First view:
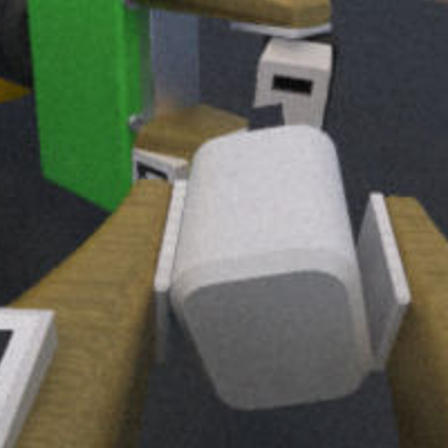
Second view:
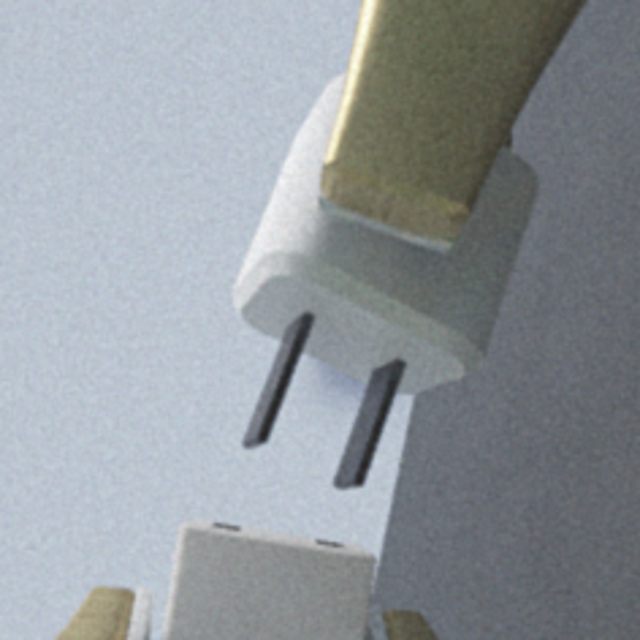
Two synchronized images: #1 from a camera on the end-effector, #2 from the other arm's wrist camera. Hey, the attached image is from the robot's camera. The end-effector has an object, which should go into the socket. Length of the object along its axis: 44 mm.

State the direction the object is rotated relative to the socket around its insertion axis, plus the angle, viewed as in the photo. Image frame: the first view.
counterclockwise, 17°

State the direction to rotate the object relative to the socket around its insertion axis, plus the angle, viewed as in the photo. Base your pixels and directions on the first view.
clockwise, 17°

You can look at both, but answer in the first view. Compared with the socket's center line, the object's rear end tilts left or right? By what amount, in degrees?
right, 10 deg

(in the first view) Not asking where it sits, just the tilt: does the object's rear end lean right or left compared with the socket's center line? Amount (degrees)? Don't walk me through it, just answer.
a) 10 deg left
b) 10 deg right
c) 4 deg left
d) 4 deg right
b

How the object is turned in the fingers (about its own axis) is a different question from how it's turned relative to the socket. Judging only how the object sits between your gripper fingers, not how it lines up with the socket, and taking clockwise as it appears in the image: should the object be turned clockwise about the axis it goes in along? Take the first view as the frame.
Yes

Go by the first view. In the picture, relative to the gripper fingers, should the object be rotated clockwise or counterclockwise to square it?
It should be rotated clockwise.

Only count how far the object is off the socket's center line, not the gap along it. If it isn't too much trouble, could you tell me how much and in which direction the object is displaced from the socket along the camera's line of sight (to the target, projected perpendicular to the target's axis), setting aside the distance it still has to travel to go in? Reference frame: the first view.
1.6 mm away from the camera

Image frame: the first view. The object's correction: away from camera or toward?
Toward the camera.

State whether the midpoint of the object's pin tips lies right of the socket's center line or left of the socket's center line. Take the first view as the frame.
left

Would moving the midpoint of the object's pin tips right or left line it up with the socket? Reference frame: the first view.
right

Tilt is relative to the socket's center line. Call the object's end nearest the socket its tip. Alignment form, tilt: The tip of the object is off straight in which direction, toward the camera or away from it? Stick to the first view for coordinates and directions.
The tip is off straight by 10° toward the camera.

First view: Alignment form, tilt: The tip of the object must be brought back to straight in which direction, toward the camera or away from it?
The tip must be brought back 10° away from the camera.
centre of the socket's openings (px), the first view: (288, 114)
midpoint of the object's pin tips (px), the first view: (272, 134)
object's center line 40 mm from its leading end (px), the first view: (277, 321)
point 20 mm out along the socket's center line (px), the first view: (277, 157)
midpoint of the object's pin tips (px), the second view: (300, 467)
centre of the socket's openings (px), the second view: (278, 535)
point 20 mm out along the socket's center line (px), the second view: (303, 373)
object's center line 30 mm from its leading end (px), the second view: (380, 249)
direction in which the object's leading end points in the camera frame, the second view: [-0.35, 0.92, -0.17]
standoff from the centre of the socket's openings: 8.4 mm
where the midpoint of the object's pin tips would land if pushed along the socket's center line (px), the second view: (289, 538)
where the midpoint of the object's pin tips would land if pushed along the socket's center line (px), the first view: (277, 118)

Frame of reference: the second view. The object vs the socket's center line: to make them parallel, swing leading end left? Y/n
no

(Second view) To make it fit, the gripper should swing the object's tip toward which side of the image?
Right
